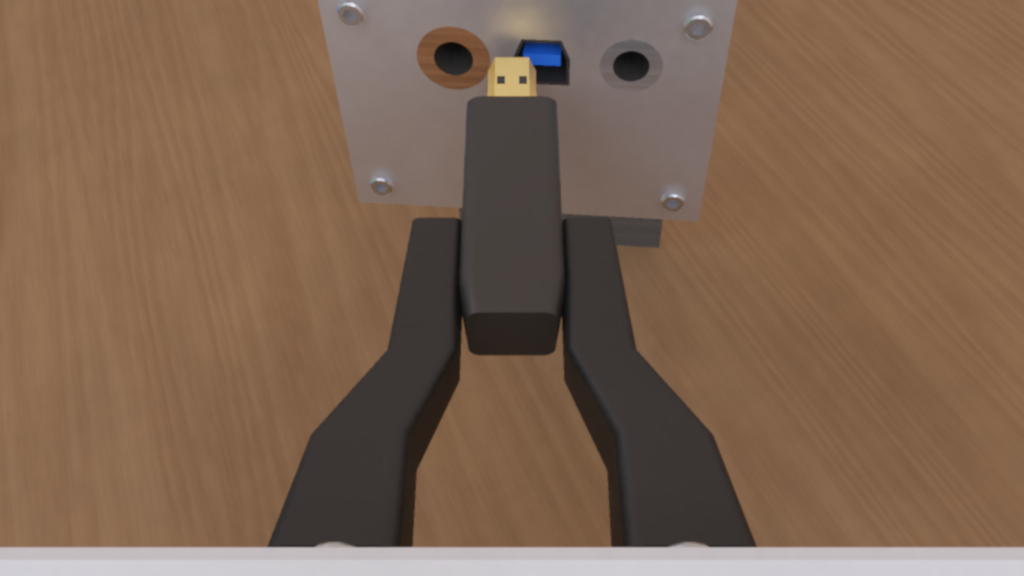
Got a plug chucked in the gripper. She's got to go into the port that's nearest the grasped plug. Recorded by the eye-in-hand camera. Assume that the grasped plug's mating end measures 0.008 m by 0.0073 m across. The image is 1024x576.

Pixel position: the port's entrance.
(541, 62)
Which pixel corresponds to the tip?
(512, 73)
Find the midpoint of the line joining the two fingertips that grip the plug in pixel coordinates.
(511, 239)
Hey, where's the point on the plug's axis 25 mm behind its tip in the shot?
(512, 184)
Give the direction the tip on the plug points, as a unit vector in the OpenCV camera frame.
[0.00, -0.82, 0.57]
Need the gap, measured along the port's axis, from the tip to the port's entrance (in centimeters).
0.29
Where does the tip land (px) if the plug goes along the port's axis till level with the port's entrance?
(513, 62)
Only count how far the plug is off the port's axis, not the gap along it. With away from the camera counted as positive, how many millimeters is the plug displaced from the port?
1.0 mm
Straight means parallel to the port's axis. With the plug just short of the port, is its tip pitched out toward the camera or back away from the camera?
Out toward the camera
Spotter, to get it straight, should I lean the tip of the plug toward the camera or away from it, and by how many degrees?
Away from the camera, 5°
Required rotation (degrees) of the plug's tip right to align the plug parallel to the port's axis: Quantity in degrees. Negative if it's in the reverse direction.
7
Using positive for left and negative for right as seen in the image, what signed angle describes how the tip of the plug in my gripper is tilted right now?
7°
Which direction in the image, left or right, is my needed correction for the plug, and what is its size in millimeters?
Right, 4.7 mm
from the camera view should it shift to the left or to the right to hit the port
to the right
